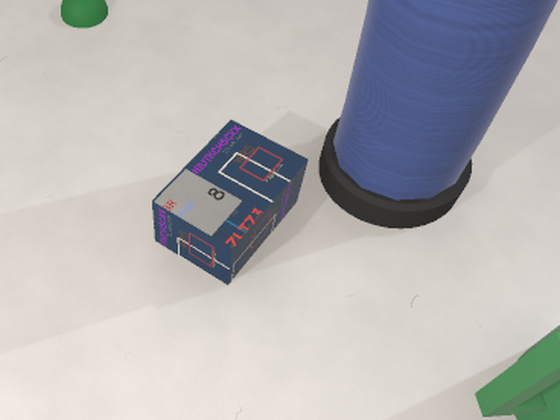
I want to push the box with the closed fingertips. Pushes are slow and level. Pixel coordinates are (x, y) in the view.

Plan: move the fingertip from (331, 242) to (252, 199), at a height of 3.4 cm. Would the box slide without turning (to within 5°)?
Yes.
